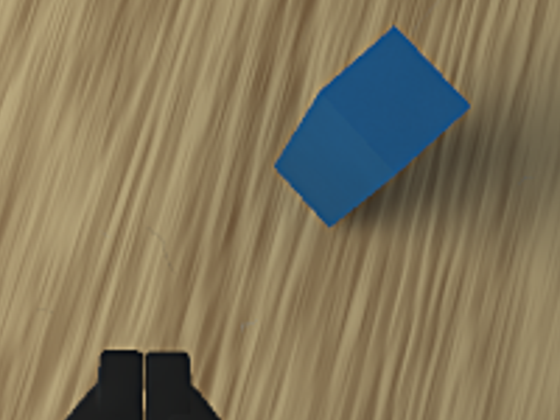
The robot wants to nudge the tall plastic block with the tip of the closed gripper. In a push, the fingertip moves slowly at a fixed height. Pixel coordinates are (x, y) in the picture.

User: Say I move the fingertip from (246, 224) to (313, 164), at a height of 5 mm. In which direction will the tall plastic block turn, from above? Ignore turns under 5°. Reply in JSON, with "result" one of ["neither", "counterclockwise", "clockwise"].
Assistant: {"result": "clockwise"}
